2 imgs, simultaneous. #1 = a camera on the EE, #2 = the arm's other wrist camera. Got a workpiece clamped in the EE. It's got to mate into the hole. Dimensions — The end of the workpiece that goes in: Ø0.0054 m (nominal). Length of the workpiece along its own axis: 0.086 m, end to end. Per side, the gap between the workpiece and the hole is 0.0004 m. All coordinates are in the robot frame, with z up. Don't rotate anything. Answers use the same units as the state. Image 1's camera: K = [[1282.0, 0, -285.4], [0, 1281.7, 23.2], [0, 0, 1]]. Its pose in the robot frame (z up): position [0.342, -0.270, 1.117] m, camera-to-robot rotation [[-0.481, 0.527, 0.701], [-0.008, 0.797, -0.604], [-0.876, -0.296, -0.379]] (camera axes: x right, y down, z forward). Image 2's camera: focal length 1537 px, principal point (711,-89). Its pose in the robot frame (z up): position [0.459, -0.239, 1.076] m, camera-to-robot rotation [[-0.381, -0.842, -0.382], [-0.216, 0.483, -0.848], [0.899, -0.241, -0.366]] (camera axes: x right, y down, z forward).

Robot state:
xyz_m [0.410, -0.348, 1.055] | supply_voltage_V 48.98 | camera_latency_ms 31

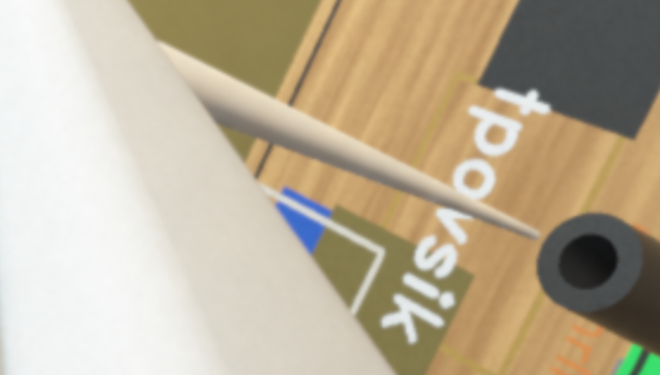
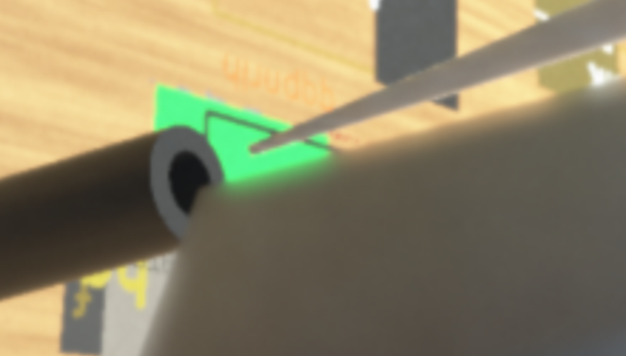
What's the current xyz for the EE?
[0.410, -0.348, 1.055]
